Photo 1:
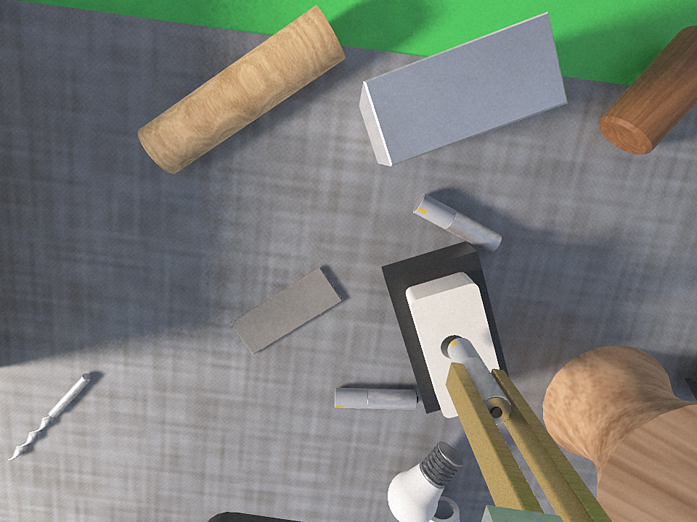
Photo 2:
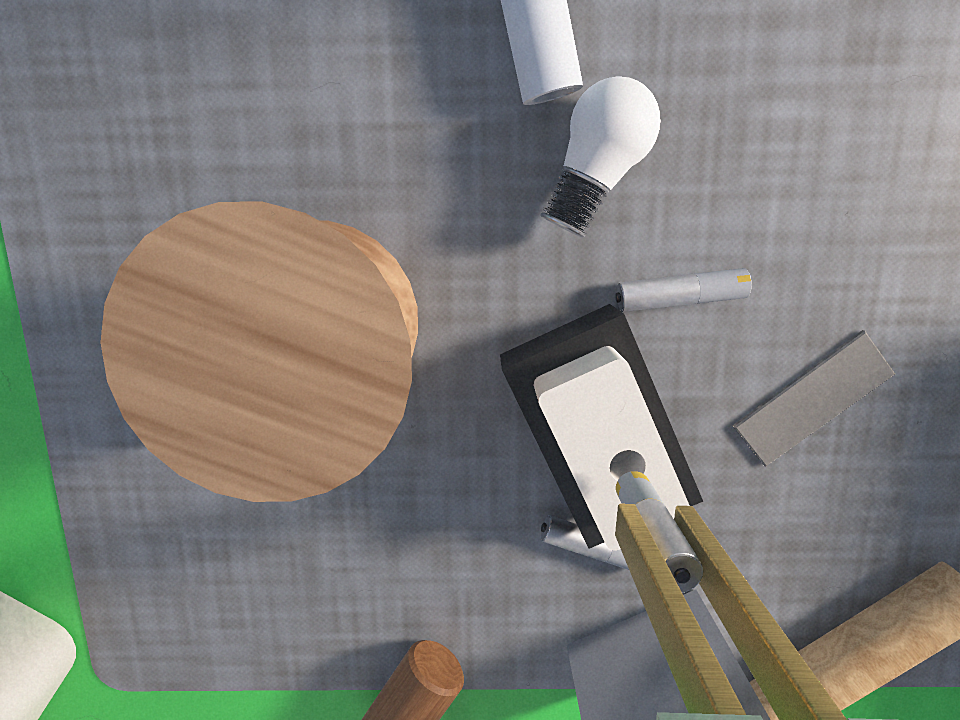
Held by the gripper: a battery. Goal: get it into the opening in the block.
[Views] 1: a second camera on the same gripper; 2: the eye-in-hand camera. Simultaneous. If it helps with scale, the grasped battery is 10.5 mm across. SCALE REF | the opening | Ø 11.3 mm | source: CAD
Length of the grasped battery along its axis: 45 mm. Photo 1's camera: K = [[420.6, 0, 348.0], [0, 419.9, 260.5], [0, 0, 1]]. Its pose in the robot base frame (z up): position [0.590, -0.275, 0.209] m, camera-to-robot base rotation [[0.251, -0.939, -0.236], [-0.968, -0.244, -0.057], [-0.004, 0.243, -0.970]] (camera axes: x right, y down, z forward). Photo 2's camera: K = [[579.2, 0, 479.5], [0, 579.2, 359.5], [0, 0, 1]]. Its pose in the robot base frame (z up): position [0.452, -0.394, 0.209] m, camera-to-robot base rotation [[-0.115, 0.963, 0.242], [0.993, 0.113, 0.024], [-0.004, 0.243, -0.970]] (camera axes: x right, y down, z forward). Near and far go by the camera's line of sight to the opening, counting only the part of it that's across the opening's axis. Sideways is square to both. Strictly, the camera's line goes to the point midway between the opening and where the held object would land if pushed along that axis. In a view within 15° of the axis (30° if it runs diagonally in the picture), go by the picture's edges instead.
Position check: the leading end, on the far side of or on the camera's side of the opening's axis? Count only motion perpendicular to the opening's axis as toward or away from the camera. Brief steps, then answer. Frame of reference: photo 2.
Photo 2: leading end at (632, 486), opening at (627, 466)
Photo 1: leading end at (460, 348), opening at (453, 347)
Let g be the gap along the axis, d the offset away from photo 2's camera, and s the offset to the right in photo 2
s ≈ -1.7 mm
In photo 2 it looks 5.8 mm out along the axis: 0.47 g + 0.88 d + 0.01 s = 5.8
In photo 1 it looks 1.8 mm out along the axis: 0.48 g - 0.87 d - 0.1 s = 1.8
Solving: g = 7.8 mm, d = 2.4 mm
So: Far side

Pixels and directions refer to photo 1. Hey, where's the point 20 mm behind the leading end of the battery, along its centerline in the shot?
(473, 373)

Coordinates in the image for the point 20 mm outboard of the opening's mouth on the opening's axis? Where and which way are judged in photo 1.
(465, 369)

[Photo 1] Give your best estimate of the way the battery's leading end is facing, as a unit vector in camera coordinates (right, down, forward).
[0.00, -0.24, 0.97]

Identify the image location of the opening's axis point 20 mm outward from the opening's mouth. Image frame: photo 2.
(645, 496)

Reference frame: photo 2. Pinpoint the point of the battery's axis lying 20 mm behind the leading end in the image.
(651, 520)

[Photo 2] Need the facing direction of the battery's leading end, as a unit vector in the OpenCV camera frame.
[0.00, -0.24, 0.97]

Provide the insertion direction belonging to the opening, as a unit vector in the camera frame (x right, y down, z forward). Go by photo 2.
[0.00, -0.24, 0.97]

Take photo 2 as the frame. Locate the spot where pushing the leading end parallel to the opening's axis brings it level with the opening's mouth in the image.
(626, 475)

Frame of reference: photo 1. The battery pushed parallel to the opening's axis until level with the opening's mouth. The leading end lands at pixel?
(455, 340)

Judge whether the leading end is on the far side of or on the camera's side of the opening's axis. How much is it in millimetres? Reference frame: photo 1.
2.2 mm to the camera's side

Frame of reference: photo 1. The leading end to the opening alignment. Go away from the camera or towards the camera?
Away
